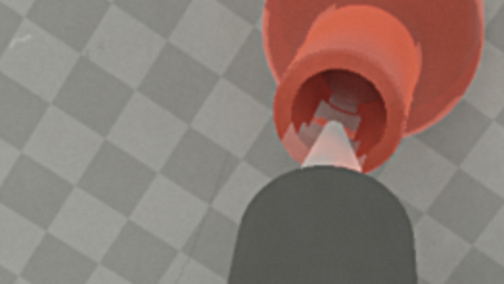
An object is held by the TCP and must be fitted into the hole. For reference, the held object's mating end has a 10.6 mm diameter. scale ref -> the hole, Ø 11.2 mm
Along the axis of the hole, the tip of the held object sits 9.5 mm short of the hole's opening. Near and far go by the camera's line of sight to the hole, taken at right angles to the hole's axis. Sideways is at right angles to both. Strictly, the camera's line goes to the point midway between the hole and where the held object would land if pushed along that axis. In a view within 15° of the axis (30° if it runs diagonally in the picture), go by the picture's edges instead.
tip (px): (333, 130)
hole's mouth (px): (339, 115)
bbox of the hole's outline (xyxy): [291, 68, 386, 161]
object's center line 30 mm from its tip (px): (326, 252)
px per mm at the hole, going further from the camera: 8.3
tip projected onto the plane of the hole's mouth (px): (342, 108)
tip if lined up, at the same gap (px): (330, 137)
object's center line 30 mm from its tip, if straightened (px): (296, 222)

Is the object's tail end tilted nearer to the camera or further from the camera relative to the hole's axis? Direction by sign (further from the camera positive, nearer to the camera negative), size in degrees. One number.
3

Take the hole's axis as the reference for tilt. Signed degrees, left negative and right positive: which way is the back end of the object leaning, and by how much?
+6°

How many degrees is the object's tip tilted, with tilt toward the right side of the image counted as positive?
-6°

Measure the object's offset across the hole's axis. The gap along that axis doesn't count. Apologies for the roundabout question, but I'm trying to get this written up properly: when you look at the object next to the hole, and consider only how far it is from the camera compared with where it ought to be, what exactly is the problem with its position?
It's too close to the camera
